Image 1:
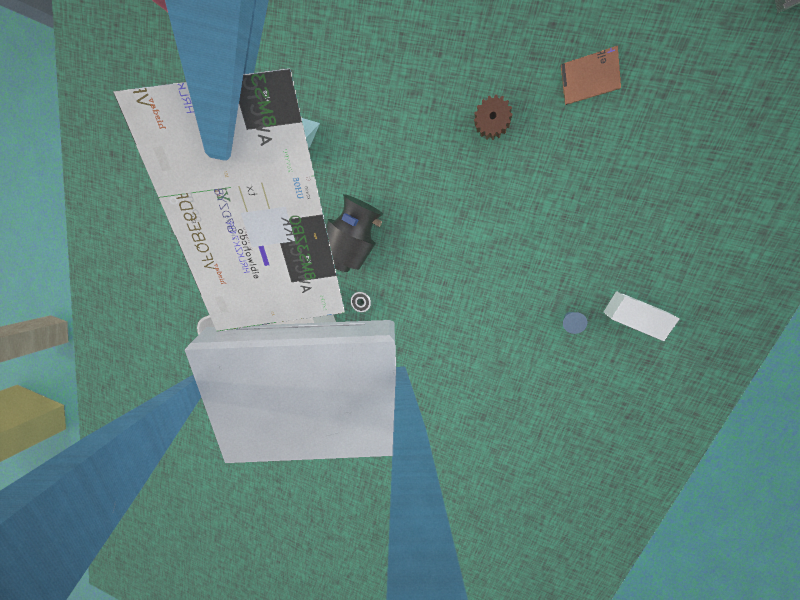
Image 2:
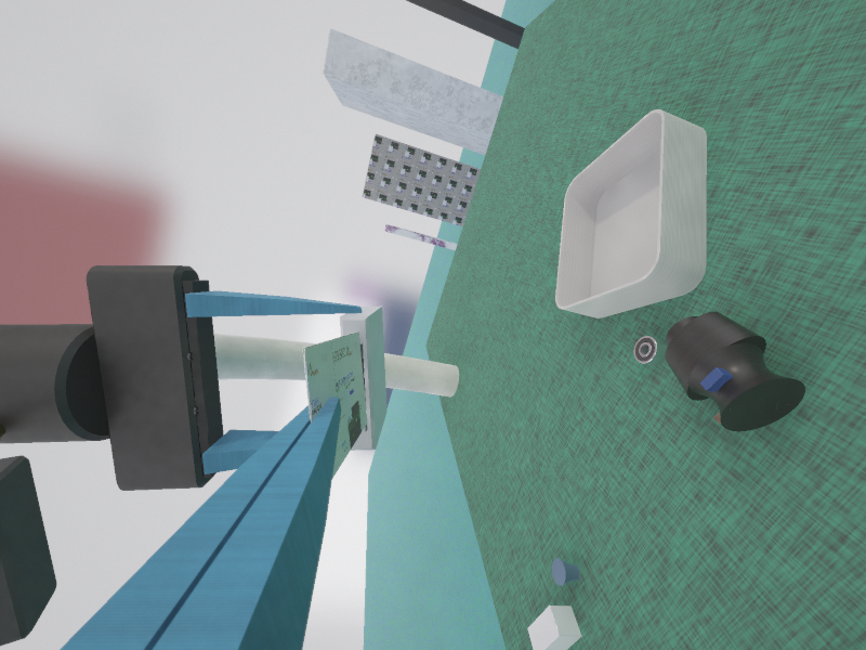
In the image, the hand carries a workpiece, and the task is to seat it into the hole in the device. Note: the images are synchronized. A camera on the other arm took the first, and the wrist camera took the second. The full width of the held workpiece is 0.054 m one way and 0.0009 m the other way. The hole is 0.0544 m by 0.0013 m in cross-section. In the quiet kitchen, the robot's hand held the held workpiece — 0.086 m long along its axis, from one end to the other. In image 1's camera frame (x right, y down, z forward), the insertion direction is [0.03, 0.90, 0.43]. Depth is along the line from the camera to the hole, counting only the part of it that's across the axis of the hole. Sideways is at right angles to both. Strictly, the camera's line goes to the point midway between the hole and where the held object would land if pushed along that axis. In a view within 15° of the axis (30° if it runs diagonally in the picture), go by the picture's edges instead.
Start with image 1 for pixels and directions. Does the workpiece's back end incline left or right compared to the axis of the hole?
left

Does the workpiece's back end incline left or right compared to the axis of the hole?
left

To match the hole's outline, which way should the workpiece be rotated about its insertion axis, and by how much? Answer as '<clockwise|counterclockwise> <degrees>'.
clockwise 3.2

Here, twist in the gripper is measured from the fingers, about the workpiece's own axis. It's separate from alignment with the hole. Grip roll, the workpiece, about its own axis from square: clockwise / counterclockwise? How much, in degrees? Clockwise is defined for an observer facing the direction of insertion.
counterclockwise, 3.2°

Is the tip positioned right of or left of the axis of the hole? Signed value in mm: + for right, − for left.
-7

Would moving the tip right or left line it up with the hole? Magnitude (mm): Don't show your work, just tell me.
right, 7 mm
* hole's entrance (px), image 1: (300, 326)
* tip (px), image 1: (281, 321)
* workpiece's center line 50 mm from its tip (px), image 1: (241, 200)
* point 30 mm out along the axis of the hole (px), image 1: (288, 258)
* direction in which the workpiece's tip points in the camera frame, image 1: [0.12, 0.88, 0.46]
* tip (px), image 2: (362, 377)
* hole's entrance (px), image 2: (363, 388)
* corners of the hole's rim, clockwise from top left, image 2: (360, 345), (362, 345), (367, 430), (365, 430)
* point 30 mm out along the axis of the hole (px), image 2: (353, 406)
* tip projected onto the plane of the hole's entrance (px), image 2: (363, 376)
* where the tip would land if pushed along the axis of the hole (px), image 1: (282, 327)

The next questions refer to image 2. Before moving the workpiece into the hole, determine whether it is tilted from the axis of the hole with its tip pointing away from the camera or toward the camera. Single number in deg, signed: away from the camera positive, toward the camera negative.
3.6

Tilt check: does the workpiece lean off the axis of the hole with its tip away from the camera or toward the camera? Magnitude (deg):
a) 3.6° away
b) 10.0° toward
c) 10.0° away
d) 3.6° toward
a

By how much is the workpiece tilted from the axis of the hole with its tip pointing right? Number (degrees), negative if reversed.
4.2

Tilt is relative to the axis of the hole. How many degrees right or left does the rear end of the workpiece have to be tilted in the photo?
4.2° right.
